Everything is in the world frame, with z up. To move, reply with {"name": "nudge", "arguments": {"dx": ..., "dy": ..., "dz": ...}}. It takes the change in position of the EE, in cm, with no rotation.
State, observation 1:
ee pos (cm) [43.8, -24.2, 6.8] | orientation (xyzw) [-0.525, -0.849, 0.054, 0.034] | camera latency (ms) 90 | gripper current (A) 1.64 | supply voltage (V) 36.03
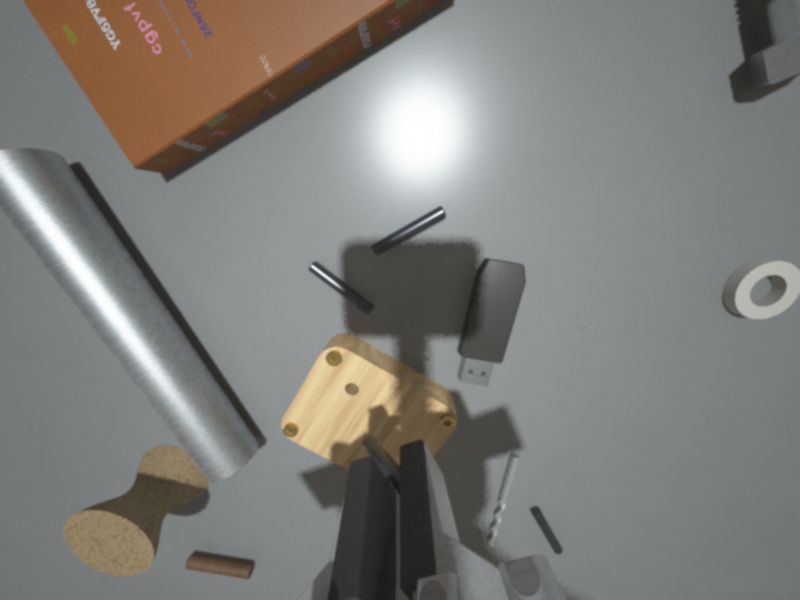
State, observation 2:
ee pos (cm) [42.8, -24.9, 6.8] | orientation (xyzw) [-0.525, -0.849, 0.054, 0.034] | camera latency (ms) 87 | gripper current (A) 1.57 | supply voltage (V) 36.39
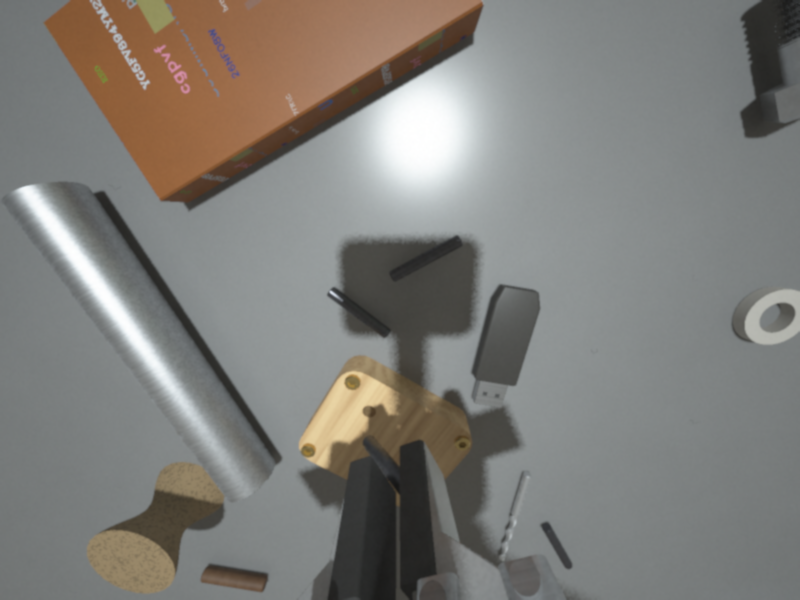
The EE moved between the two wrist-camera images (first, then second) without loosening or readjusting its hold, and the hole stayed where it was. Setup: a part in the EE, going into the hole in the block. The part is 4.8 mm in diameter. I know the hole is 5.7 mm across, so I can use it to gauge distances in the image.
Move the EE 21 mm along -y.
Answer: {"name": "nudge", "arguments": {"dx": 0.0, "dy": -2.1, "dz": 0.0}}
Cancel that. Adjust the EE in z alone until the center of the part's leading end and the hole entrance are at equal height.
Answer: {"name": "nudge", "arguments": {"dx": 0.0, "dy": 0.0, "dz": -1.8}}
